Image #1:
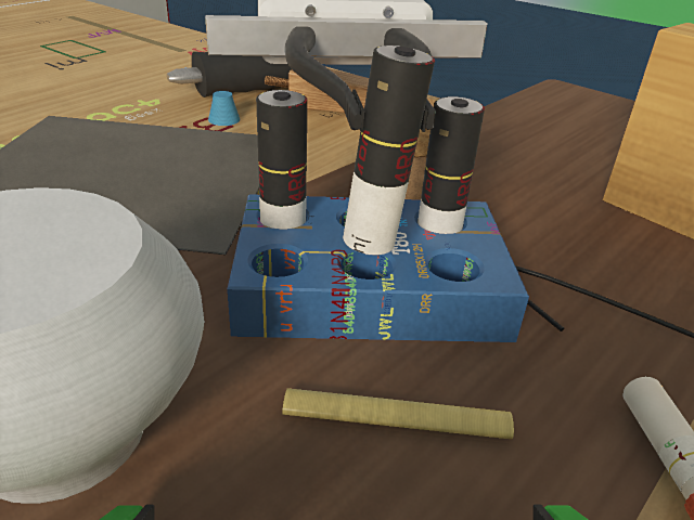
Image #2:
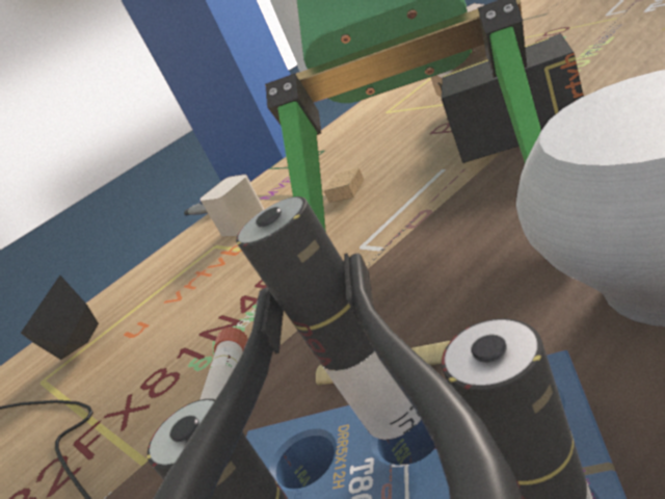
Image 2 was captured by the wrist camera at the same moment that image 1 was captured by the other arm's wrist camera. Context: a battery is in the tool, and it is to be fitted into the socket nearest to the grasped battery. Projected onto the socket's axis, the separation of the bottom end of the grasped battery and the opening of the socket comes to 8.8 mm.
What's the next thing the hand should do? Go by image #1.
Swing the battery's top 5° left, pivoting on its leading end. Then push it straight in.
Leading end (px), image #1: [368, 241]
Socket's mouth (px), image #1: [366, 262]
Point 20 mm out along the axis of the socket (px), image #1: [370, 213]
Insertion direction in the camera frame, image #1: [-0.05, 0.82, 0.57]
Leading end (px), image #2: [396, 411]
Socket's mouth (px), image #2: [407, 433]
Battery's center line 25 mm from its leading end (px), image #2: [353, 346]
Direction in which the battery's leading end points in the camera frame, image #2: [0.47, 0.77, 0.43]
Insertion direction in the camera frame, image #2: [0.39, 0.81, 0.44]
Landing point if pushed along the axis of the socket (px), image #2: [407, 433]
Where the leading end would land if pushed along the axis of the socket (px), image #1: [367, 261]
